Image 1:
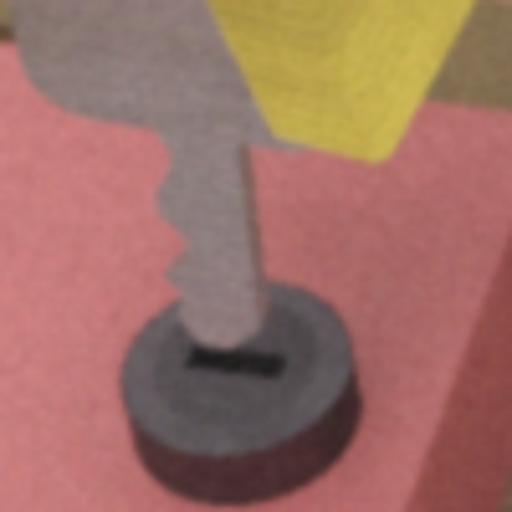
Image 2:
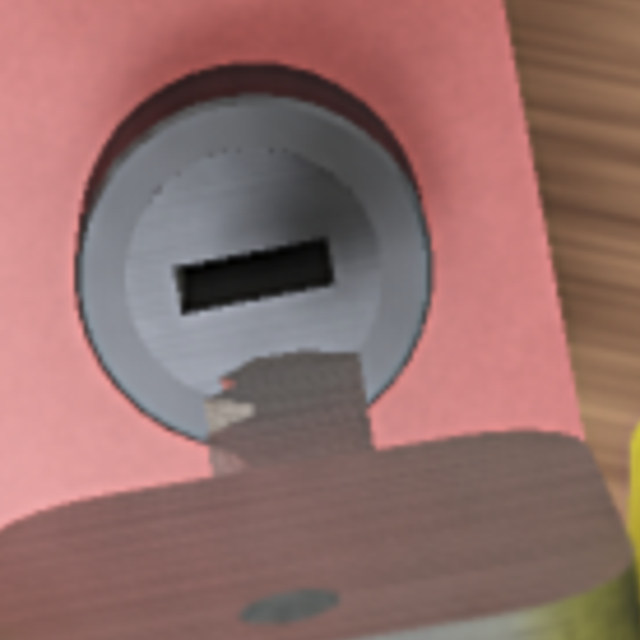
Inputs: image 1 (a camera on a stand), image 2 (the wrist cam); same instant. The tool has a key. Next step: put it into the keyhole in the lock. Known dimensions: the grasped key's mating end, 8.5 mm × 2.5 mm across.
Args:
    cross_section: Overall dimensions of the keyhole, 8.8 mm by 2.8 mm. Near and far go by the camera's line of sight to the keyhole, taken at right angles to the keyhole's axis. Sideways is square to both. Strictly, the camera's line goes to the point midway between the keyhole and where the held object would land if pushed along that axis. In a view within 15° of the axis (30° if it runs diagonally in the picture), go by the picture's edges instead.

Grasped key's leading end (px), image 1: [220, 336]
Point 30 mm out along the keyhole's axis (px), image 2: [264, 472]
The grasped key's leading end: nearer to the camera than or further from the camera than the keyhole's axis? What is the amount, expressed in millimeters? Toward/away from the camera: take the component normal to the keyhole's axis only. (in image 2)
3.2 mm further
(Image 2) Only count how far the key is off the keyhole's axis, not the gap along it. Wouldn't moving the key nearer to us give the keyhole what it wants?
Yes
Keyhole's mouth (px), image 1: [236, 361]
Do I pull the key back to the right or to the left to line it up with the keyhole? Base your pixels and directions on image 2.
left
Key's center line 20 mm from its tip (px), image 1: [198, 168]
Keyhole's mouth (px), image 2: [254, 275]
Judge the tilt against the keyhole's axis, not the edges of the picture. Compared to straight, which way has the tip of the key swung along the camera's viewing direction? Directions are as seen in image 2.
Away from the camera
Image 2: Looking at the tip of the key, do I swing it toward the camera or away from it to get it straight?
Toward
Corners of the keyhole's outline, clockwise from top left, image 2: [172, 266], [326, 236], [336, 284], [181, 314]
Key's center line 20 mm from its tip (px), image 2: [287, 472]
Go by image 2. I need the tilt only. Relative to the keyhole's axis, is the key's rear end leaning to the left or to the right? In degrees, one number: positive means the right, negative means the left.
-0.4
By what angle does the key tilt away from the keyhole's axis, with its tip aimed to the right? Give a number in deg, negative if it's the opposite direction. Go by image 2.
0.4
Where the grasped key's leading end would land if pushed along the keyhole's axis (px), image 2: [279, 330]
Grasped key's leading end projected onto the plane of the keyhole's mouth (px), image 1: [232, 391]
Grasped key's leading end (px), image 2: [282, 377]
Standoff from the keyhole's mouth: 7.8 mm
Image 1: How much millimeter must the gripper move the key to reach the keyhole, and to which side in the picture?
0.8 mm to the right
